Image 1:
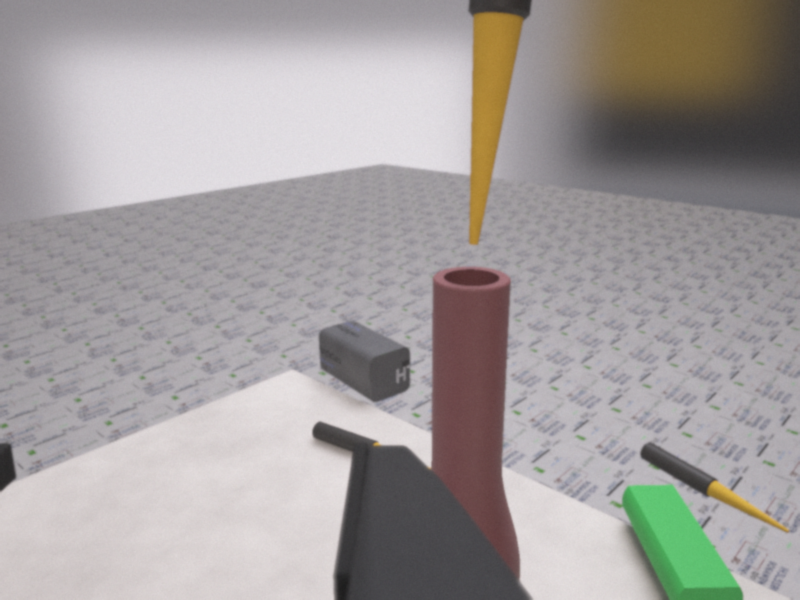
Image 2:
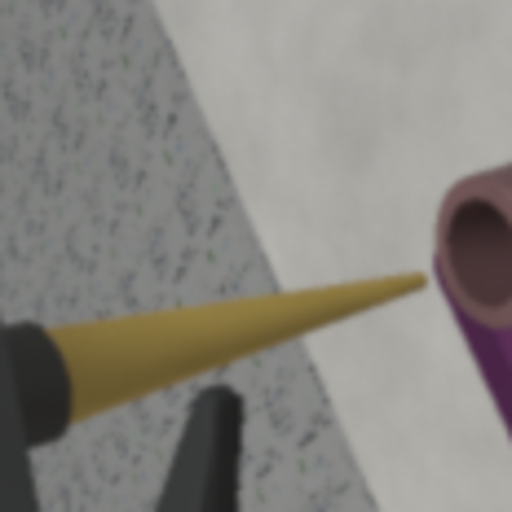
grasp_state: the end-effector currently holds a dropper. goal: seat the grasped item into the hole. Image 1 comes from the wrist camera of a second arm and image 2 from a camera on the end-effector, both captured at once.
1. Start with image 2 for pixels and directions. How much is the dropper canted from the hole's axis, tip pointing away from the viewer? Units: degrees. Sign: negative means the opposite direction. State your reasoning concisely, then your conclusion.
If it were straight, the dropper would be seen about 57° from end-on
It's seen about 50° from end-on
Its tail end leans 57 - 50 = 7° toward the viewer, so its tip points away from the viewer
Answer: 7
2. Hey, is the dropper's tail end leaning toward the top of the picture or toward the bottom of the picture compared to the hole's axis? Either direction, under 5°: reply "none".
none
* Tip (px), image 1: (473, 244)
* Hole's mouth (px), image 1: (471, 277)
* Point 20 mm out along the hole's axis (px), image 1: (473, 198)
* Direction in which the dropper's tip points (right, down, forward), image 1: [-0.08, 0.97, 0.23]
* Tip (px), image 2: (421, 280)
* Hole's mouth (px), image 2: (483, 253)
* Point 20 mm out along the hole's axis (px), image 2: (341, 298)
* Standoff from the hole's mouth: 8.8 mm
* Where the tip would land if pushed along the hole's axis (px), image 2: (483, 260)
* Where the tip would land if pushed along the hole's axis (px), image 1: (472, 278)
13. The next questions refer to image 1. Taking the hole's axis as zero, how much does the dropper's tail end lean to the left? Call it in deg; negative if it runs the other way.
-5
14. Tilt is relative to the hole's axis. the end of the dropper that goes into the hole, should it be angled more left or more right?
right
